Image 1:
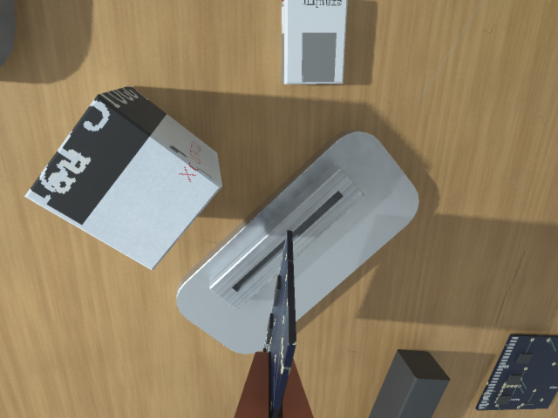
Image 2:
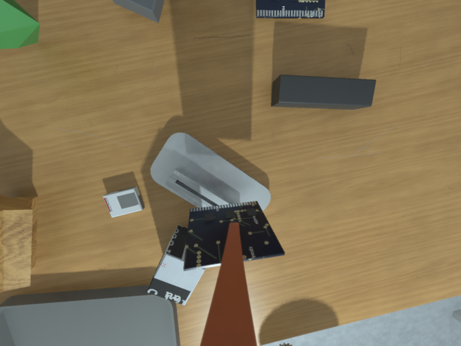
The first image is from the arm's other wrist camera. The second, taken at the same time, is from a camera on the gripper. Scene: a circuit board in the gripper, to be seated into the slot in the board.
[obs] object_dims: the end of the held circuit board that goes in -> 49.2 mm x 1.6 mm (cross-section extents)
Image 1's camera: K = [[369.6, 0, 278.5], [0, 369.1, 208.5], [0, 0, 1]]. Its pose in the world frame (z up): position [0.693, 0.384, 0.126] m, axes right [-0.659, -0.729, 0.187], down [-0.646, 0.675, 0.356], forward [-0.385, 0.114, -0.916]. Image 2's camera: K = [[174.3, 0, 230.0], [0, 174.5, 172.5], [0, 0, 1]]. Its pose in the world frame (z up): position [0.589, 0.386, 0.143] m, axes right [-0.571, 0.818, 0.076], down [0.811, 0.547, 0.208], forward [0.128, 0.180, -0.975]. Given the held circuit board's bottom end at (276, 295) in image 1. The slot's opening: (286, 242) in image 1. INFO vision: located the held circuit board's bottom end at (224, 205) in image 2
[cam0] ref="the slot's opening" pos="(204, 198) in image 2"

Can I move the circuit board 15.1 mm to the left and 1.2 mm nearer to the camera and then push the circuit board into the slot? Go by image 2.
No. Tilt the circuit board's rear end 5° to the left and 11° nearer to the camera, pivoting on its leading end. Roll it 38° clockwise, as seen from its rear end. Then make that move, and guide it straight in.
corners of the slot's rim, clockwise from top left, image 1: (231, 287), (338, 190), (343, 196), (237, 292)
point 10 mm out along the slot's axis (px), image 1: (292, 256)
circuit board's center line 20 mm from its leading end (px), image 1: (275, 337)
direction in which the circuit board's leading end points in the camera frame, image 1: [0.02, -0.39, 0.92]
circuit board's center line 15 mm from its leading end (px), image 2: (227, 218)
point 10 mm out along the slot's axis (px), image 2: (203, 203)
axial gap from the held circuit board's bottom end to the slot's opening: 10.0 mm
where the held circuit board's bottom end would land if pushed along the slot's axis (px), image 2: (223, 200)
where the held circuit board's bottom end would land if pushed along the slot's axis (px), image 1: (271, 279)
